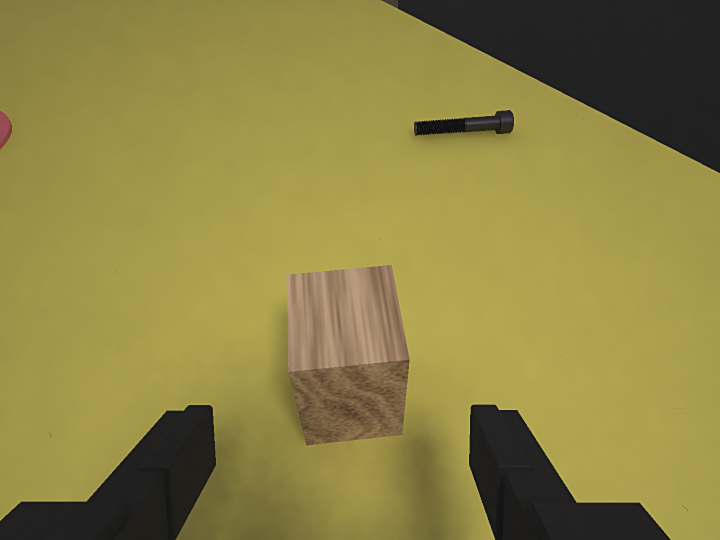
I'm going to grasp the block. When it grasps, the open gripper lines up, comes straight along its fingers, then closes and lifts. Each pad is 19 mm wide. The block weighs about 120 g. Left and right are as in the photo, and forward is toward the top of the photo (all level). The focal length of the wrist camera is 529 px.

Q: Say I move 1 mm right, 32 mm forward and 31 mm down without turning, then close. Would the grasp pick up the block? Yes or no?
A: No
